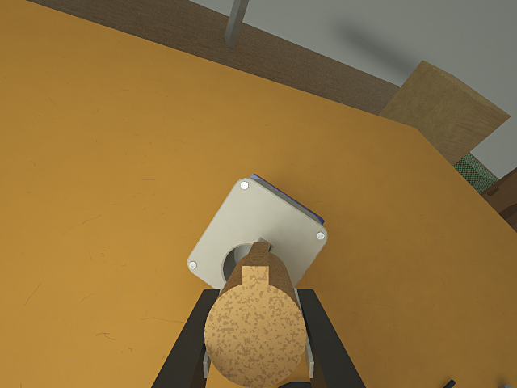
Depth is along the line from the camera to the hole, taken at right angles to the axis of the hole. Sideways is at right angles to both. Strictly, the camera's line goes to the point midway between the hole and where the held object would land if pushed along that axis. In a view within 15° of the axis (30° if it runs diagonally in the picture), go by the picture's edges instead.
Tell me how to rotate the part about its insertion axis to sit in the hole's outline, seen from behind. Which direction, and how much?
Clockwise, 33 degrees
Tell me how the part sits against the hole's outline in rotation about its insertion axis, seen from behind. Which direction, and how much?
Counterclockwise, 33 degrees
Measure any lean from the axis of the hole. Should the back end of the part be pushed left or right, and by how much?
Left, 2°
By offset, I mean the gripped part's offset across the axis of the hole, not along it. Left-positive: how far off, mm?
-8.8 mm
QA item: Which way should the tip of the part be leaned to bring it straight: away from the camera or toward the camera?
The tip should be leaned 8° toward the camera.
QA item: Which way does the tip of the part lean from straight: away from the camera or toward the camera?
The tip leans 8° away from the camera.
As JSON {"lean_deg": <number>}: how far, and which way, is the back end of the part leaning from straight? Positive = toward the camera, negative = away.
{"lean_deg": 8}
